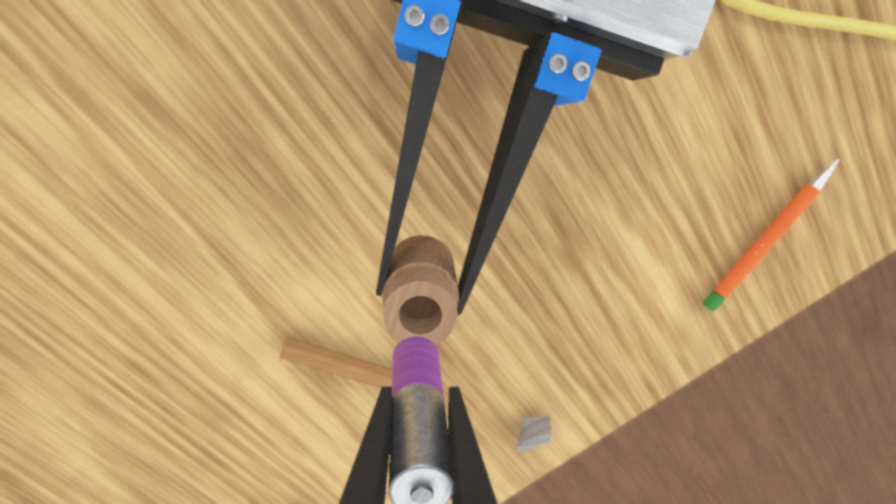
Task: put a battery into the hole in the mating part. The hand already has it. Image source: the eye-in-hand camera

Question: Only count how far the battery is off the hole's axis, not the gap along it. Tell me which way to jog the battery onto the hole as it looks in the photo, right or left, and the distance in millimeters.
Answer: Right, 1.2 millimeters
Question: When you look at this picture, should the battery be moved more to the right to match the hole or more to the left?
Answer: right
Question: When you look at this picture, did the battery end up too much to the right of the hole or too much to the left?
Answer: left
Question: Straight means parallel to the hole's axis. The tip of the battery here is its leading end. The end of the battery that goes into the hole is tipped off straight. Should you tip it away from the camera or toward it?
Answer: away
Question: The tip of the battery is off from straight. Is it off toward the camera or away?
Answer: toward
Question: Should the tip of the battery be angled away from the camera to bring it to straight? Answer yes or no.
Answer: yes
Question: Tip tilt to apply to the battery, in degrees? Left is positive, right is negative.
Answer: -3°
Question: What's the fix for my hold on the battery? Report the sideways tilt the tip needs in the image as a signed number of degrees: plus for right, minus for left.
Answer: 3°
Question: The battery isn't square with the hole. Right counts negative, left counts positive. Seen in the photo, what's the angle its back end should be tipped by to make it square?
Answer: 3°
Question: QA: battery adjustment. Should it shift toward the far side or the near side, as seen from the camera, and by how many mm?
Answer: Near side, 1.6 mm
